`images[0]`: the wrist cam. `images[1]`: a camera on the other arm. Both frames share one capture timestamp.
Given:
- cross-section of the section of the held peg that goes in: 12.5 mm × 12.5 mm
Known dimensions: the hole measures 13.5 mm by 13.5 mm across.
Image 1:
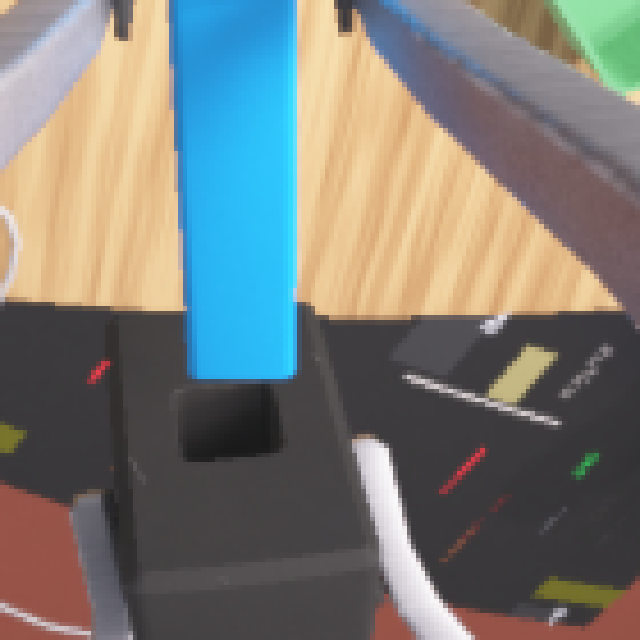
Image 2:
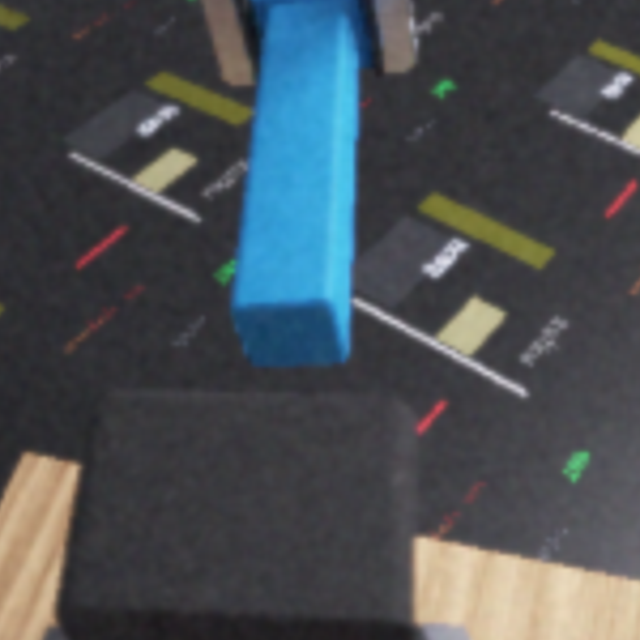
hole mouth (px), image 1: (227, 420)
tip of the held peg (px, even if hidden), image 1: (241, 345)
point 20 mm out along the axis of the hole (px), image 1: (223, 321)
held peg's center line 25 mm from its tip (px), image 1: (237, 193)
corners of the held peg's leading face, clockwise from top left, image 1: (195, 314), (287, 313), (290, 378), (192, 379)
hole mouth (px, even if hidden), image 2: (266, 514)
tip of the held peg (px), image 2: (289, 338)
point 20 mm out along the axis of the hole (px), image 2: (278, 372)
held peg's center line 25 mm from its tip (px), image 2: (301, 189)
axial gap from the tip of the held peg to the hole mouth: 21.1 mm
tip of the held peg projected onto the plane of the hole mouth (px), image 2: (277, 490)
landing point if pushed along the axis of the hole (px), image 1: (244, 449)
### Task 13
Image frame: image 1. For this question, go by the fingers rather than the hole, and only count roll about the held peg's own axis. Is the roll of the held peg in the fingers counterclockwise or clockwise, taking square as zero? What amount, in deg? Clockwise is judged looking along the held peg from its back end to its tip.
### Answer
clockwise, 1 deg
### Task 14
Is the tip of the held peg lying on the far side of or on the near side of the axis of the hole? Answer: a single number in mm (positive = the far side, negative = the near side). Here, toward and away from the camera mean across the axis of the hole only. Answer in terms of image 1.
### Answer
-5.4
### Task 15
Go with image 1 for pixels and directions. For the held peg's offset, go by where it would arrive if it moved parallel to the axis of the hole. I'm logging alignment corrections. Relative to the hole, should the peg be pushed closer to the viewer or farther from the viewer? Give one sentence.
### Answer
It should be pushed farther from the viewer.
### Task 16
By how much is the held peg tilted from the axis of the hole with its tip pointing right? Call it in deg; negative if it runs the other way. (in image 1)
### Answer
0
